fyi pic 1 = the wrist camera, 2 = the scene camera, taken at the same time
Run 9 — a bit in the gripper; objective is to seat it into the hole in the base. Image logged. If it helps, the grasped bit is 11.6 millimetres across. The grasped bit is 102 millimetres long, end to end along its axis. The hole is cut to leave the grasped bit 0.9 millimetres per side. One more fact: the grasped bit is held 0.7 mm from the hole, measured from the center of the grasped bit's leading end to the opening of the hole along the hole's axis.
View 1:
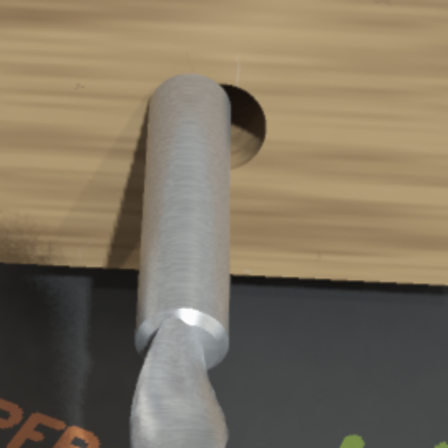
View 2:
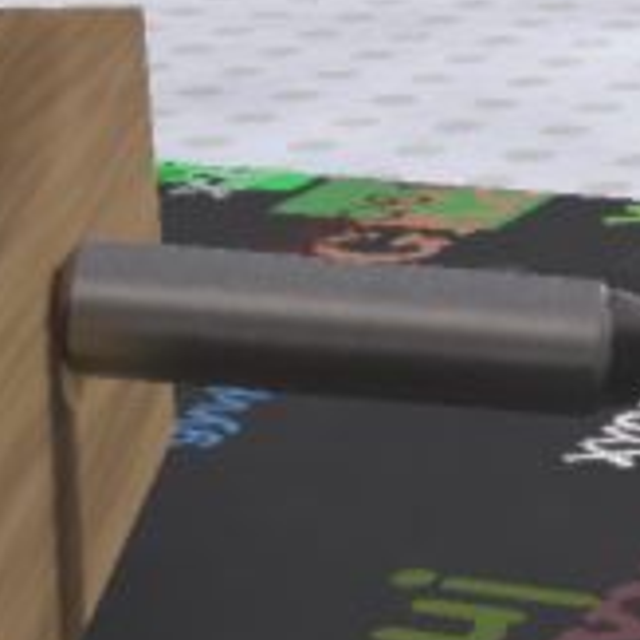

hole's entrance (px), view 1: (220,128)
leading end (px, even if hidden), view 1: (190,105)
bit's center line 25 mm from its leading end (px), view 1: (185,230)
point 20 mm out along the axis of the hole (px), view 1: (218,212)
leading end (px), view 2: (67,306)
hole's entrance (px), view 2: (72,332)
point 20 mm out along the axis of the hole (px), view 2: (304,327)
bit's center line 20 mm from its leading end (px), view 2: (305,325)
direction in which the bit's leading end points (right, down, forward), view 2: [-1.00, -0.08, -0.05]
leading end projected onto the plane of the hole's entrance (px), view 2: (59,306)
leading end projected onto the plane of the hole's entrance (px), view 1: (190,103)
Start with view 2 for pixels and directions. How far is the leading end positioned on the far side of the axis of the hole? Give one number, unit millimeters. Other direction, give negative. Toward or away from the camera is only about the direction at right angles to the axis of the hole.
-5
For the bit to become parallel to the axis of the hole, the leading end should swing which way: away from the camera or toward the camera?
away
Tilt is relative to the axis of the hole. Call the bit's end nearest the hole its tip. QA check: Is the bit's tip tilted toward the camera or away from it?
The tip is tilted 2.2° toward the camera.
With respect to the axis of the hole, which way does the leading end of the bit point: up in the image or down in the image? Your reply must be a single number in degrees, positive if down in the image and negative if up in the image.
-6.0
